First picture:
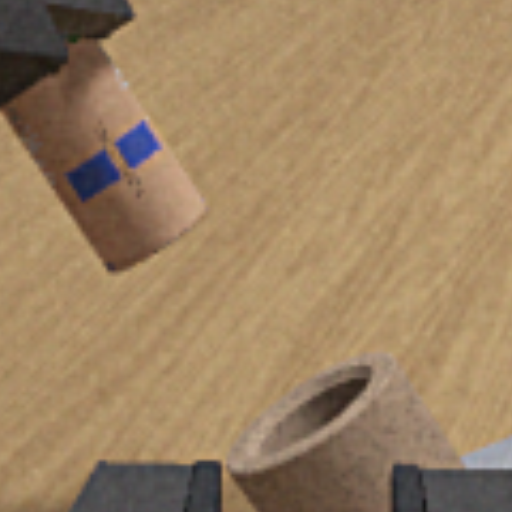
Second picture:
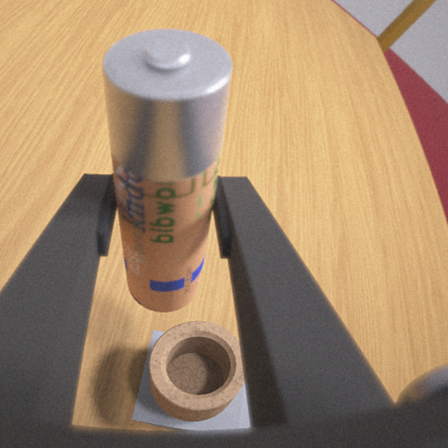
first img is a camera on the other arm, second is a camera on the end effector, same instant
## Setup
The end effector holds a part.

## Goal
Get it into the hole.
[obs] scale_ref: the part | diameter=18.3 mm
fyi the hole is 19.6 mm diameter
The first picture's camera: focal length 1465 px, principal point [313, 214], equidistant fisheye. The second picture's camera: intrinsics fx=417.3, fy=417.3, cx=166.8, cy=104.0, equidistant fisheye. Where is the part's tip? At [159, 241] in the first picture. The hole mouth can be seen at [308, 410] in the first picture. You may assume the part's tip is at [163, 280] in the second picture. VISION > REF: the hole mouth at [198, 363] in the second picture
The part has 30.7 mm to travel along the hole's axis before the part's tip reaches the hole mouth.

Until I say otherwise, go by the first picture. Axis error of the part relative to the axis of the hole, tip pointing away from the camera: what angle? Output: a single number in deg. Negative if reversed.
+1
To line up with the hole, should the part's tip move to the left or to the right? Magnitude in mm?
Right, 4.5 mm
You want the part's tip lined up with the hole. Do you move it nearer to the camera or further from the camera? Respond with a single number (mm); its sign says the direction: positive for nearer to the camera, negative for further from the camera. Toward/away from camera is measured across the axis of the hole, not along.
+16.5
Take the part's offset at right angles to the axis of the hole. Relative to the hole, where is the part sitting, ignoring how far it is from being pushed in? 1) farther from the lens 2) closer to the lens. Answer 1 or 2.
1
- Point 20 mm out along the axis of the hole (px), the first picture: [234, 298]
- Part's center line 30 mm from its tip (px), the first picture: [50, 78]
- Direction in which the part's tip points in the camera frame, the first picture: [0.54, 0.82, 0.19]
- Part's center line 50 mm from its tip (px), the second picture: [166, 136]
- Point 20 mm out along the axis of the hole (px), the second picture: [204, 342]
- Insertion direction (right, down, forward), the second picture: [-0.01, 0.79, 0.61]
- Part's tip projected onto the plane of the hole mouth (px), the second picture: [162, 324]
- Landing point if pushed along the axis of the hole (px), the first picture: [267, 402]
